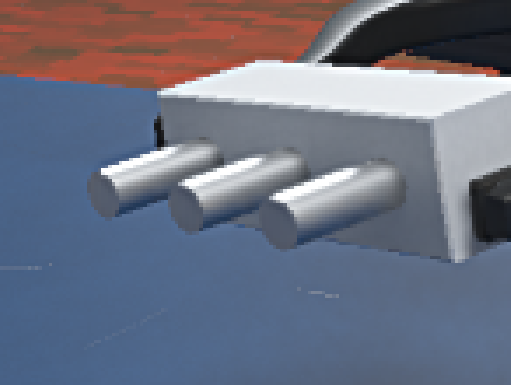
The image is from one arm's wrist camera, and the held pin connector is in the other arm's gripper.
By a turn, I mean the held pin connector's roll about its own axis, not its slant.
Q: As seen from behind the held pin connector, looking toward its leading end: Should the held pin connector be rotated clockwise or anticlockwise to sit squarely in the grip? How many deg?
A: 5° anticlockwise
